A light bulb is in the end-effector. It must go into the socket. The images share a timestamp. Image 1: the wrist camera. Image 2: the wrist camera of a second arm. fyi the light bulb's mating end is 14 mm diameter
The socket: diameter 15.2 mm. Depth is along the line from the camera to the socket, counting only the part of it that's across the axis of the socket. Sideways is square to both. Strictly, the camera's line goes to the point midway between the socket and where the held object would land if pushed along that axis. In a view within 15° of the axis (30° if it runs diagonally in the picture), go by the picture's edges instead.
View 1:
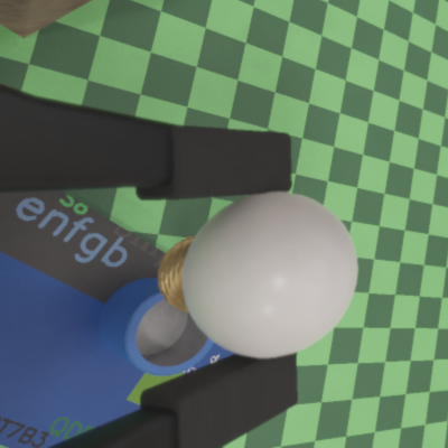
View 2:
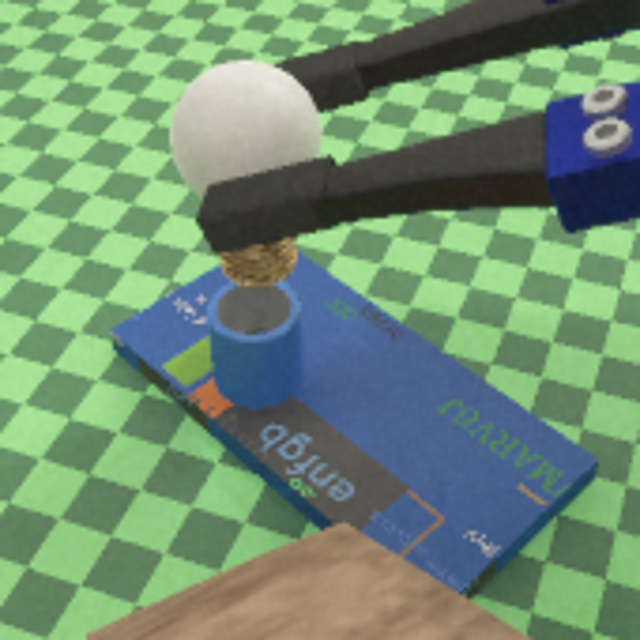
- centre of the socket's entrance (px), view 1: [175, 330]
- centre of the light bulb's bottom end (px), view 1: [197, 273]
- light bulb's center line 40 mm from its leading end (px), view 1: [312, 271]
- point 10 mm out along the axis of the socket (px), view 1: [193, 338]
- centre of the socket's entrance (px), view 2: [253, 307]
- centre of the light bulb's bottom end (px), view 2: [258, 261]
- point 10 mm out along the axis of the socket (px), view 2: [251, 271]
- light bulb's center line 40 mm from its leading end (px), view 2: [241, 84]
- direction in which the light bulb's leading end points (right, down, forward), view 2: [0.00, 0.72, 0.69]
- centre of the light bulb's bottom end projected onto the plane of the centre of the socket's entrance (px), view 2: [265, 367]
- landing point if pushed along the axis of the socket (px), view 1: [146, 261]
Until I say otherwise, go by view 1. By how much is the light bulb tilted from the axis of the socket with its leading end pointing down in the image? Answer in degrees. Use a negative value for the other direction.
5
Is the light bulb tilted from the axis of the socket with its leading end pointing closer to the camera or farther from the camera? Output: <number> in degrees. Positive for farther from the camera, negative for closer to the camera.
3
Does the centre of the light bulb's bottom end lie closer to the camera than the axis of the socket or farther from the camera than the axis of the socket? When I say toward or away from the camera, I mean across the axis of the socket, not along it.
closer
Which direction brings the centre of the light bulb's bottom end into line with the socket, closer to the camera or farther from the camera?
farther
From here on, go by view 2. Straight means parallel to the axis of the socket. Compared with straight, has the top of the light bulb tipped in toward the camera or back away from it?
It has tipped 6 degrees in toward the camera.
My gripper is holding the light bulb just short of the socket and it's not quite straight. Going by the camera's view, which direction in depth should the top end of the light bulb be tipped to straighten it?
Away from the camera
